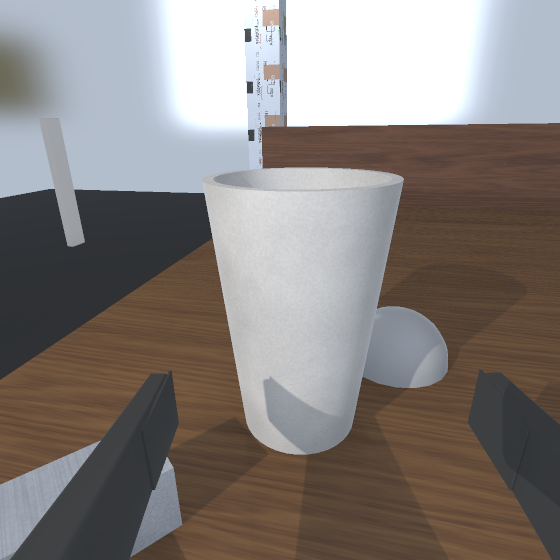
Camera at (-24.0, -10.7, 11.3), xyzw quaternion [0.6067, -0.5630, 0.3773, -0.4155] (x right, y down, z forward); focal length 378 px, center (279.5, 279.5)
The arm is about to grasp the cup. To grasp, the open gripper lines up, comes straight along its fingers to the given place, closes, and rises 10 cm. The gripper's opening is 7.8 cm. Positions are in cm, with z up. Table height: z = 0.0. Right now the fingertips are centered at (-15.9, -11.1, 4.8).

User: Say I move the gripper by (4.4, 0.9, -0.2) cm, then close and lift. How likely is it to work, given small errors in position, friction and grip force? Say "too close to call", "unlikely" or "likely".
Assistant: likely

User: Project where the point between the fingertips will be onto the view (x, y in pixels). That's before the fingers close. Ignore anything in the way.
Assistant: (295, 323)

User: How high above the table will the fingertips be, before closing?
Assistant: 4.6 cm
